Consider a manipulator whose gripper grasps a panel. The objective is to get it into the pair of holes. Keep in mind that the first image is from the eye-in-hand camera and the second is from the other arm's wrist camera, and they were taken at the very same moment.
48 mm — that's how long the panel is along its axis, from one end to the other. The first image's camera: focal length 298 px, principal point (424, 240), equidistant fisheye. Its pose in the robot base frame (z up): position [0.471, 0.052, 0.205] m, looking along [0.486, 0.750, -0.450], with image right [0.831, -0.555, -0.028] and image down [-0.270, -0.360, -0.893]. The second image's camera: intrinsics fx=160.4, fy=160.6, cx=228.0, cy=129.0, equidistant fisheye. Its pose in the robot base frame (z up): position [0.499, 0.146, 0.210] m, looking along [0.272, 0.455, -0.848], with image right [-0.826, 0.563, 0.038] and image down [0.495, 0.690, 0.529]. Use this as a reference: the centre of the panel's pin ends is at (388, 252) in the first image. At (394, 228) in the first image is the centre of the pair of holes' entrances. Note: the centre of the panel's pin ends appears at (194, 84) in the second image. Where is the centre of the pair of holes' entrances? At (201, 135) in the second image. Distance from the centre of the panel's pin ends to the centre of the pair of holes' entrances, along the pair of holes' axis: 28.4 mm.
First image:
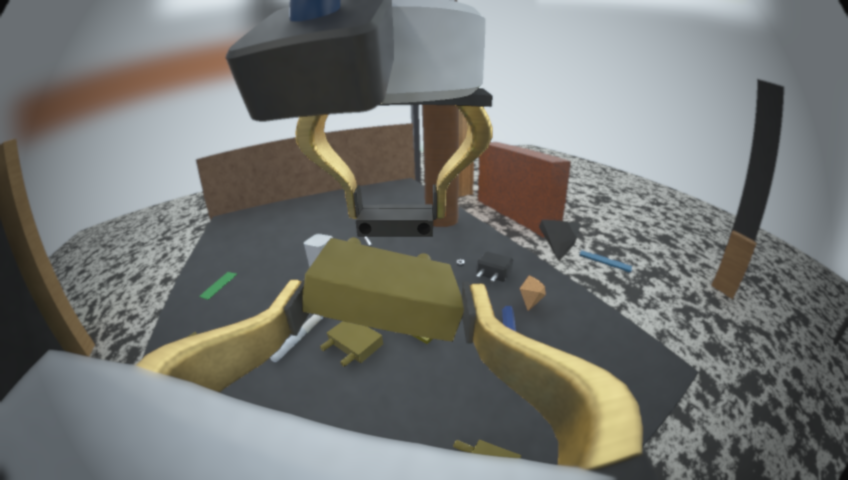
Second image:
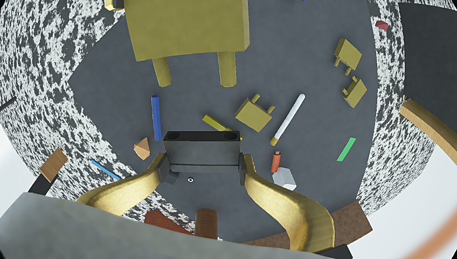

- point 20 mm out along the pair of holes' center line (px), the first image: (389, 247)
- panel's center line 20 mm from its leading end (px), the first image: (386, 271)
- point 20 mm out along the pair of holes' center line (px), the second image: (198, 100)
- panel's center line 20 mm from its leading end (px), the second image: (186, 38)
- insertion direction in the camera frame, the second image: [0.00, 0.85, 0.52]
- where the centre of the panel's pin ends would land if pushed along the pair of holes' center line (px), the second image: (199, 138)
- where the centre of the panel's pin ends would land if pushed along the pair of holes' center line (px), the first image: (395, 224)
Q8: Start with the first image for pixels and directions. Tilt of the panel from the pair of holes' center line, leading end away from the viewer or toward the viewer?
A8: away
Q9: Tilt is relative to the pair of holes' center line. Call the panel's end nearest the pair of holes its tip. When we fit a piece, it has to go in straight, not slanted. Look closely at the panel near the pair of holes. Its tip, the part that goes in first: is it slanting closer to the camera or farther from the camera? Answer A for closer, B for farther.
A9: B
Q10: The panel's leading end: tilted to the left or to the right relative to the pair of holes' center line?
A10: left
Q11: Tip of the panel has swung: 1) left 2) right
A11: 1
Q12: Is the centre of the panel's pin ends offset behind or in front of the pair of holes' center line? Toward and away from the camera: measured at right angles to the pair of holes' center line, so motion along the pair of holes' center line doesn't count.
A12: in front
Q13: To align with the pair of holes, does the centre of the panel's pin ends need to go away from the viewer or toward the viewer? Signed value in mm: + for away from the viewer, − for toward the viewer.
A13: 2.2
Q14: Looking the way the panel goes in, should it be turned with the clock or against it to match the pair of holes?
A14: Against it
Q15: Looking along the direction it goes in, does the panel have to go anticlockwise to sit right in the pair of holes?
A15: Yes
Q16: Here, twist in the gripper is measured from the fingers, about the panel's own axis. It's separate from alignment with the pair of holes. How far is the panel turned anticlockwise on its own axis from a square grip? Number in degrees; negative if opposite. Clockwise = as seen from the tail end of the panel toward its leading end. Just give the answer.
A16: -15
